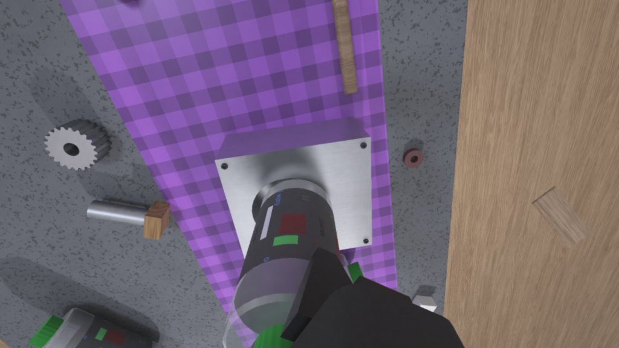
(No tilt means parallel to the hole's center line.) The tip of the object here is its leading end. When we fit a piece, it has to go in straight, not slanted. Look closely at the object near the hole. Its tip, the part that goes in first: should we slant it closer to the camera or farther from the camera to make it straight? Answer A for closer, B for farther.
A
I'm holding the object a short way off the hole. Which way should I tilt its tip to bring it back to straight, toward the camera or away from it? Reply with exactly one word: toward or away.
toward
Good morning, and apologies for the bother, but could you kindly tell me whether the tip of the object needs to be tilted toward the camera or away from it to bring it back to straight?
Toward
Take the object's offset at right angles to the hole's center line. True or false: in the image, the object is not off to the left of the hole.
True
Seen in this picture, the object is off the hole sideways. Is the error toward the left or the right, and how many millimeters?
Toward the right, 6.1 mm
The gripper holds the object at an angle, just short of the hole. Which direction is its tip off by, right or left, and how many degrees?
Right, 5 degrees
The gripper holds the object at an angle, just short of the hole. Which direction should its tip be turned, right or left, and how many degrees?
Left, 5 degrees
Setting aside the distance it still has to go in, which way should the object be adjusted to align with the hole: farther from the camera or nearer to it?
Farther
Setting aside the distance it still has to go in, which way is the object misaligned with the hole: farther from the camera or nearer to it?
Nearer
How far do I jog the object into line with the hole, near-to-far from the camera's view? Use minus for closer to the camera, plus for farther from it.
+1.5 mm
